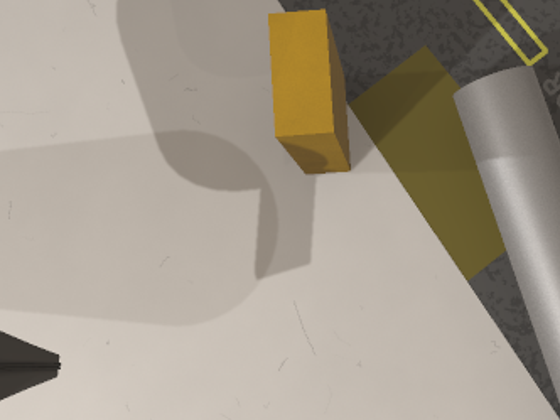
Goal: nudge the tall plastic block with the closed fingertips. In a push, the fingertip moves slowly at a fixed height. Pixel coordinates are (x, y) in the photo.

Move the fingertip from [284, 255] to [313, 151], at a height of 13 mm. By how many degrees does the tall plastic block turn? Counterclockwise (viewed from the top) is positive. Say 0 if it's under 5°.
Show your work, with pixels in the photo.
In the photo, it goes mostly up.
The center of mass is at [314, 102]. Projected to the push's height, it's at [322, 119].
The push's line passes through the center of mass.
Pushing up, through the center of mass, slides it with almost no turn.
Answer: 0
